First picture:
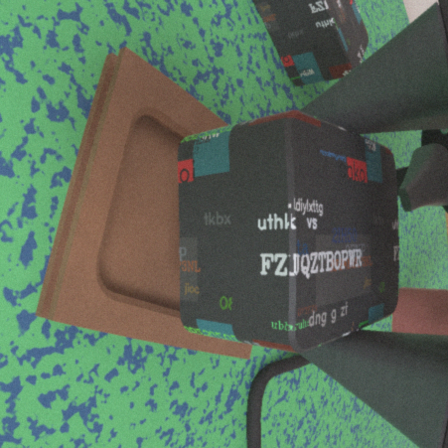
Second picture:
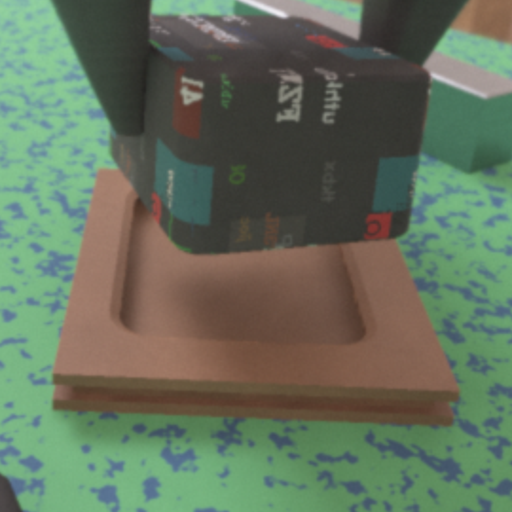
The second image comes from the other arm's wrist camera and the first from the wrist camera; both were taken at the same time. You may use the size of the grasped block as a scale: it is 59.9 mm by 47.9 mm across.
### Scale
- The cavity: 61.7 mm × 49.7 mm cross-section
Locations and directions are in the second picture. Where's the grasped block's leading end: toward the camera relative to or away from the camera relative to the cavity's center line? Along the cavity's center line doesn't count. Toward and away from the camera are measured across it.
Toward
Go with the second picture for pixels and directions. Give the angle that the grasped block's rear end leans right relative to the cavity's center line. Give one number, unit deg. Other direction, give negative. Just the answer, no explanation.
-1
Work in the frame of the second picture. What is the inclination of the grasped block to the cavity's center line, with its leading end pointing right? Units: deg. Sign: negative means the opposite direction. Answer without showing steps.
1
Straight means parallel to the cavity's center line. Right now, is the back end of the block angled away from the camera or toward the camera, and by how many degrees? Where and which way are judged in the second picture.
Away from the camera, 6 degrees
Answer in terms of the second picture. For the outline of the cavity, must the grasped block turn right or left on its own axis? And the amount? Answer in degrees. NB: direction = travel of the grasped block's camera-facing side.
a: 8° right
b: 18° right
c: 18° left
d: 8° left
c
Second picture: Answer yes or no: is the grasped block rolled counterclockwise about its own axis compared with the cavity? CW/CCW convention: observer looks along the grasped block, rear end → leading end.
Yes
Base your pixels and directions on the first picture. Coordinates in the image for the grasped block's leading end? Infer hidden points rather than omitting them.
[255, 233]
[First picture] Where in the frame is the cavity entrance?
[195, 228]
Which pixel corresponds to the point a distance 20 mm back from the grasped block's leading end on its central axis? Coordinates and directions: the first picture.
[317, 232]
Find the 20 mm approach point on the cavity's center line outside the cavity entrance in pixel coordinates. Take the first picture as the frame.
[252, 227]
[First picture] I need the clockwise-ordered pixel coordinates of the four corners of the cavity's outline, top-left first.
[141, 105], [259, 188], [235, 326], [96, 286]
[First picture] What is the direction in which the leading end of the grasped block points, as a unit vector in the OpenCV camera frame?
[-0.57, 0.02, 0.82]
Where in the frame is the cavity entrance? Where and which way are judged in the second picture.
[238, 254]
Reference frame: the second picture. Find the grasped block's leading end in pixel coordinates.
[246, 190]
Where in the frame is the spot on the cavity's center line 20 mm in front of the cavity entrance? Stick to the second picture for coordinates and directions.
[246, 174]
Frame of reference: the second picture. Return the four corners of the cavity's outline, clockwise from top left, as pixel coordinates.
[135, 186], [327, 198], [372, 342], [117, 329]
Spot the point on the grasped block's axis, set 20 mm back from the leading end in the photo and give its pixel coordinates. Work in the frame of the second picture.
[254, 98]
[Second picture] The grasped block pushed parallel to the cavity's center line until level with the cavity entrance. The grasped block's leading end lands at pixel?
[238, 264]
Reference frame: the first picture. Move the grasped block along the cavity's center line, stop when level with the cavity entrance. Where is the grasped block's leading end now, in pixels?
[204, 233]
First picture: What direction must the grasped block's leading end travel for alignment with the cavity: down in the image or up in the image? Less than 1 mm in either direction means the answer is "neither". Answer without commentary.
Up
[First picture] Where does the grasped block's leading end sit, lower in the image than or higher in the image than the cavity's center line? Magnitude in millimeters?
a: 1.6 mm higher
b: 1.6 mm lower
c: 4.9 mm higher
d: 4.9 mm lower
b
